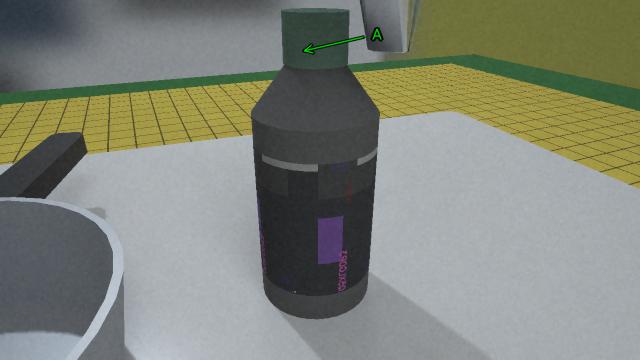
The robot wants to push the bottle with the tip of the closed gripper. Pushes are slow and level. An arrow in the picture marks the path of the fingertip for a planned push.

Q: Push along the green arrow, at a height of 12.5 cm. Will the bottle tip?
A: Yes.

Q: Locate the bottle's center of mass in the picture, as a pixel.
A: (315, 188)
